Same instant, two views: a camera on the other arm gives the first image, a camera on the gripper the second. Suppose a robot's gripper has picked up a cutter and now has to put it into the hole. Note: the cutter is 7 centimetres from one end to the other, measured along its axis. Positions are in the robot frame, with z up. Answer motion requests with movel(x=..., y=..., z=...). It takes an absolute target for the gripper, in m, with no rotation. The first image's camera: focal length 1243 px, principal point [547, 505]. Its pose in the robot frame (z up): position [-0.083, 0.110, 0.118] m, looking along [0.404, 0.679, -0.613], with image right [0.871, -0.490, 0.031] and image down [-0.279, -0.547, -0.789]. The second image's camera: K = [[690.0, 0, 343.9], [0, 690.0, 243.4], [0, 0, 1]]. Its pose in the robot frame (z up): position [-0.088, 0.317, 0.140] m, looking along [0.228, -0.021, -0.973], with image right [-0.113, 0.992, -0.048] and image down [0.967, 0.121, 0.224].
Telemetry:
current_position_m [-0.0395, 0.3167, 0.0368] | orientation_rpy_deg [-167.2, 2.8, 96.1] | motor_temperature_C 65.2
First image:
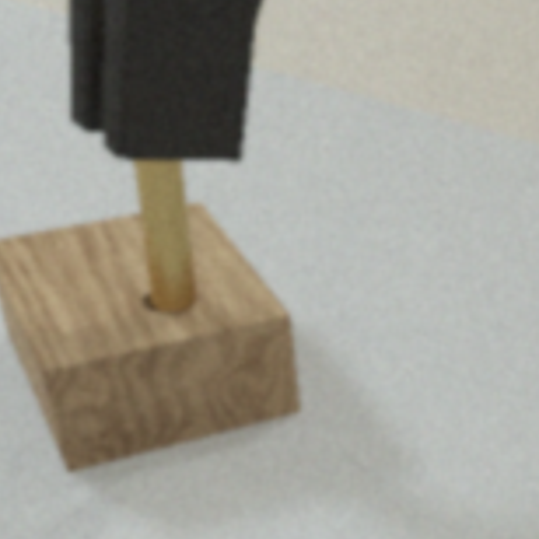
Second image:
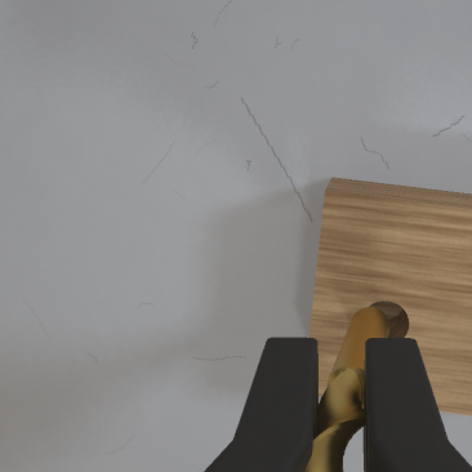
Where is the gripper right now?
[-0.0395, 0.3167, 0.0368]
